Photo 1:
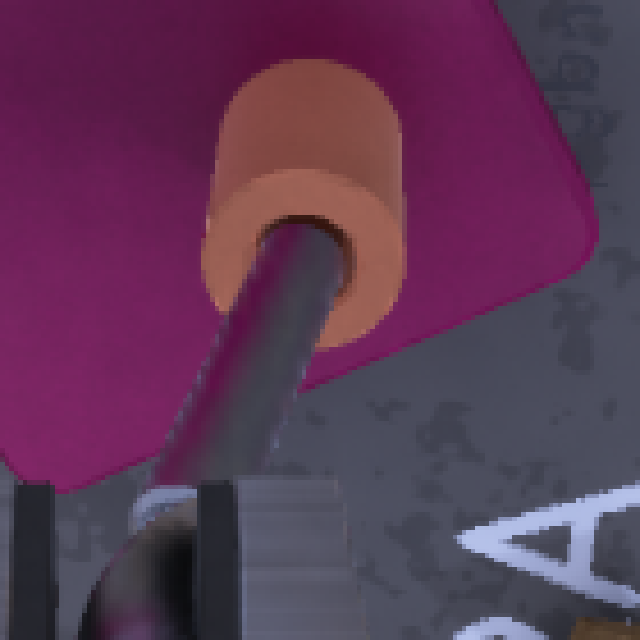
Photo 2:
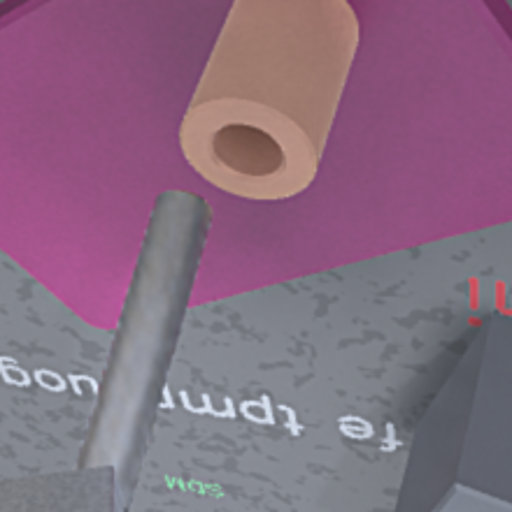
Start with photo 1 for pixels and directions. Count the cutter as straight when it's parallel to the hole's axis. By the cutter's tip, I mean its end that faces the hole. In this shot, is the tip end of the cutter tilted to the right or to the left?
It's tilted to the right.

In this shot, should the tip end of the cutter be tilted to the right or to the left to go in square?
It should be tilted to the left.

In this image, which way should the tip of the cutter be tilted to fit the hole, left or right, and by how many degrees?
Left, 10 degrees

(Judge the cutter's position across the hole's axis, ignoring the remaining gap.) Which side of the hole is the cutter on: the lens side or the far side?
the lens side

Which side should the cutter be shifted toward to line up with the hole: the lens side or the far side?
the far side
